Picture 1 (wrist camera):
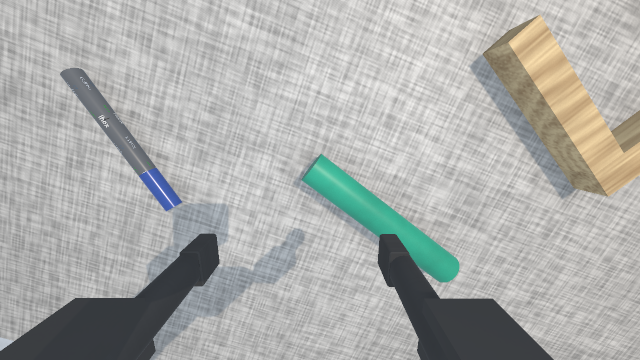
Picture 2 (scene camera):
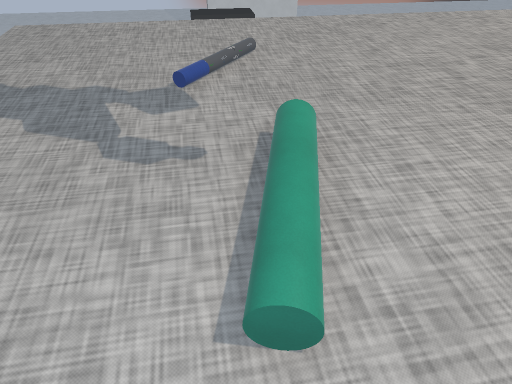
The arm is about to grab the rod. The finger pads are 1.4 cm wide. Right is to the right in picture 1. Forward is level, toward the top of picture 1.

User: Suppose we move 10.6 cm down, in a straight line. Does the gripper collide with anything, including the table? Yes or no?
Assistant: Yes

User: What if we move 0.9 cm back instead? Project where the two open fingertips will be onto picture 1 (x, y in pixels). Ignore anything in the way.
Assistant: (220, 265) and (377, 265)

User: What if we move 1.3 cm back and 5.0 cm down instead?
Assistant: (250, 228) and (359, 228)

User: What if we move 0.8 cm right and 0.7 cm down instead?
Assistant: (239, 241) and (389, 241)
